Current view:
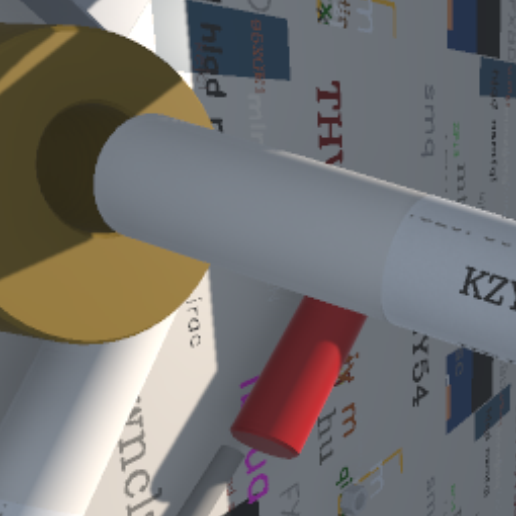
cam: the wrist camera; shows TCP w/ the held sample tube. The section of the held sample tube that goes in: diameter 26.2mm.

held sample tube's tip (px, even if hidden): (144, 175)
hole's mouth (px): (104, 170)
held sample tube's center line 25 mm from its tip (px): (250, 208)
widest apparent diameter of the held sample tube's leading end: 114 px
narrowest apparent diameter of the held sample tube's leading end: 88 px
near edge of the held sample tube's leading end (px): (96, 171)
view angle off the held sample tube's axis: 49.2°
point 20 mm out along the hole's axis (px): (182, 178)
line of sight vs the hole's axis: 40.1°
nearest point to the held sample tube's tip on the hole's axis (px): (138, 173)
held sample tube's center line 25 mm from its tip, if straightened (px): (244, 185)
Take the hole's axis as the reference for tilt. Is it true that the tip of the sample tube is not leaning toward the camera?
No
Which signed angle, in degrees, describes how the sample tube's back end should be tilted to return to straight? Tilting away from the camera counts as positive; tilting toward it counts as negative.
-6.1°
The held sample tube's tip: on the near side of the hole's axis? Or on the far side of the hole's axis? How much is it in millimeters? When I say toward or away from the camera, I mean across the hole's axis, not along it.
1.5 mm to the far side
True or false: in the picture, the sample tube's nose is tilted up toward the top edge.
True
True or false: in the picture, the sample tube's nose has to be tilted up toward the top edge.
False
